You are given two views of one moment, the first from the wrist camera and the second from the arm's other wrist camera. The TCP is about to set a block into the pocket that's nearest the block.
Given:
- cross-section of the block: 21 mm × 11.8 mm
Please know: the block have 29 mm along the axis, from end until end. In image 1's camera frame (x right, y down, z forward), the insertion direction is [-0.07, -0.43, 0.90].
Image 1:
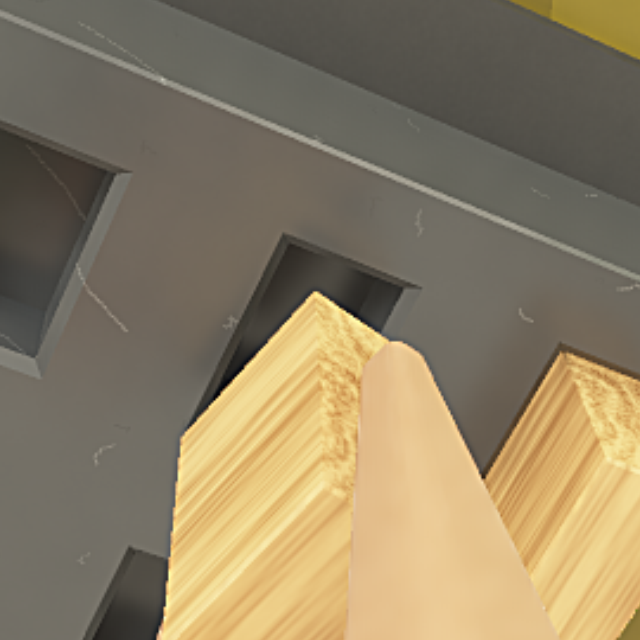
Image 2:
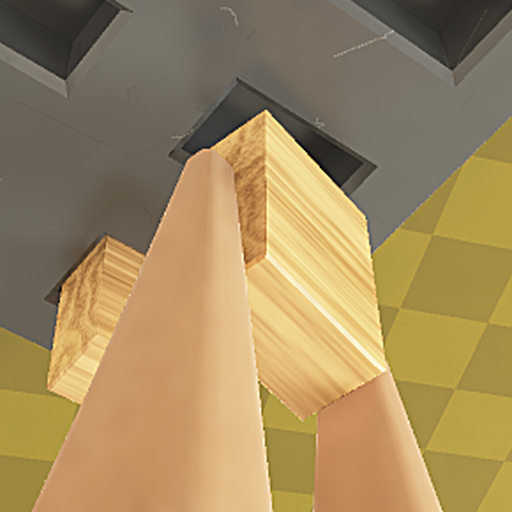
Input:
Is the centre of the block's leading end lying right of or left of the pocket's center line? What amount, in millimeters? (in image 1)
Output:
Left, 1.0 mm
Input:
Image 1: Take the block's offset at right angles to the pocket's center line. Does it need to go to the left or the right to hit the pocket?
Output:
right
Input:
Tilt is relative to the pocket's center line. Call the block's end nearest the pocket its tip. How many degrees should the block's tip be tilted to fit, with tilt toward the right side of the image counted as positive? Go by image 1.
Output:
-2.2°
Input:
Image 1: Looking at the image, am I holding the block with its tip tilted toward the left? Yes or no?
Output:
No
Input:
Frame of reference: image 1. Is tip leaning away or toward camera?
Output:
toward
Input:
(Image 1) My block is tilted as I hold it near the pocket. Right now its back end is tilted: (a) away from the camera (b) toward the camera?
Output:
a
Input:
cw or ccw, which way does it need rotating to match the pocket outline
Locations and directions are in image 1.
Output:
ccw
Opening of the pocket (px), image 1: (302, 360)
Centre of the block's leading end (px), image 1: (294, 395)
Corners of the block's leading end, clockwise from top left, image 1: (314, 288), (411, 354), (276, 493), (181, 435)
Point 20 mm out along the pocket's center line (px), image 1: (312, 470)
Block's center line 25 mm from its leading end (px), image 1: (298, 565)
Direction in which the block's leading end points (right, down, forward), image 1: [-0.03, -0.48, 0.87]
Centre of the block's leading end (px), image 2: (281, 187)
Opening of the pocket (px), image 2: (274, 161)
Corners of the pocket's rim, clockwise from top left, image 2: (237, 88), (365, 168), (307, 228), (180, 154)
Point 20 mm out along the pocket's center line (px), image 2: (283, 257)
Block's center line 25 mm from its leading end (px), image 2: (284, 314)
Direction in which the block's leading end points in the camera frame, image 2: [-0.03, -0.48, 0.87]
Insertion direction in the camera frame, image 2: [-0.08, -0.52, 0.85]
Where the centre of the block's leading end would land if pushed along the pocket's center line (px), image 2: (277, 155)
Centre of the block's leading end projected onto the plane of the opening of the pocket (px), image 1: (291, 358)
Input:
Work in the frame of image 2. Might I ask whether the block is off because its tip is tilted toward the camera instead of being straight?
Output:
No
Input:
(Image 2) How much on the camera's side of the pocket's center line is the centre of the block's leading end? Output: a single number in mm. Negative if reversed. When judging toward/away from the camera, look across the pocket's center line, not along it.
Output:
+0.9
